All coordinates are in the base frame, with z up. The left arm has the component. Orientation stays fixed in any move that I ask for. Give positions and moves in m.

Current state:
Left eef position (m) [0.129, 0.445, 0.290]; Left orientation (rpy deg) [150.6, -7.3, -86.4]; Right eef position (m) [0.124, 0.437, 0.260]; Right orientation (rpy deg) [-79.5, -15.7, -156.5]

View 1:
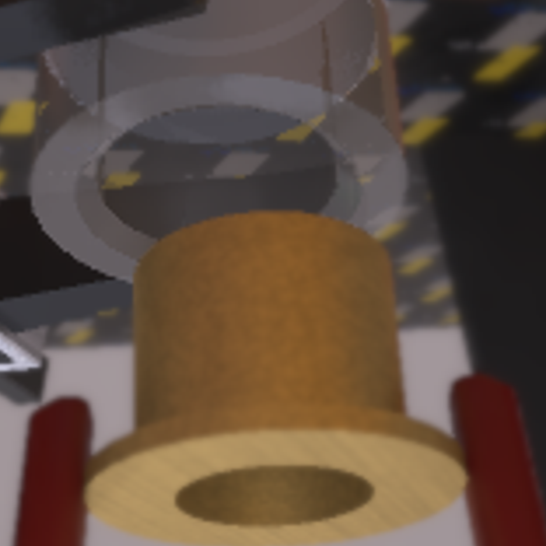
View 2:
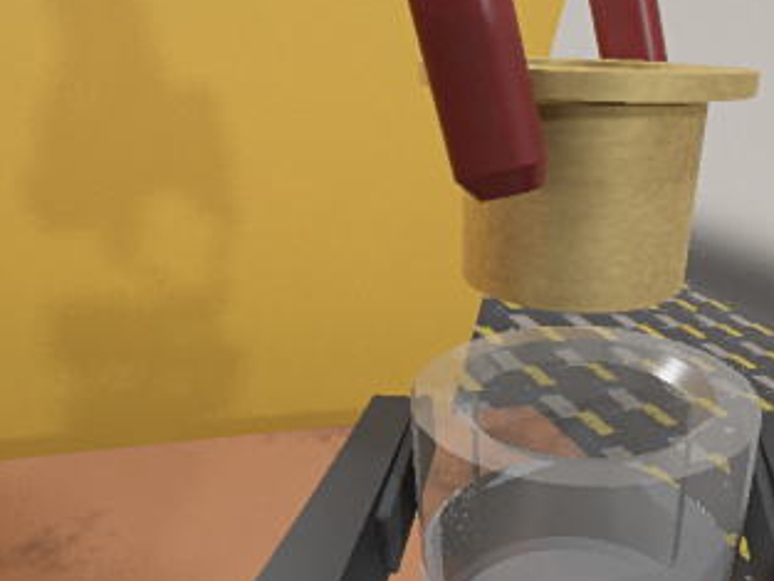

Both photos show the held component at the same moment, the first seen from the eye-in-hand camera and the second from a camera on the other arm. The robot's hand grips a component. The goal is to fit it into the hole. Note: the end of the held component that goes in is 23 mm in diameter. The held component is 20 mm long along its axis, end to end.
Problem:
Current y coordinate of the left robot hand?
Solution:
0.445 m
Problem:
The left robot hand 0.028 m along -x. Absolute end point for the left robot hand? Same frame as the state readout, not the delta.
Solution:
[0.101, 0.445, 0.290]
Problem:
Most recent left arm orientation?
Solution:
[150.6, -7.3, -86.4]
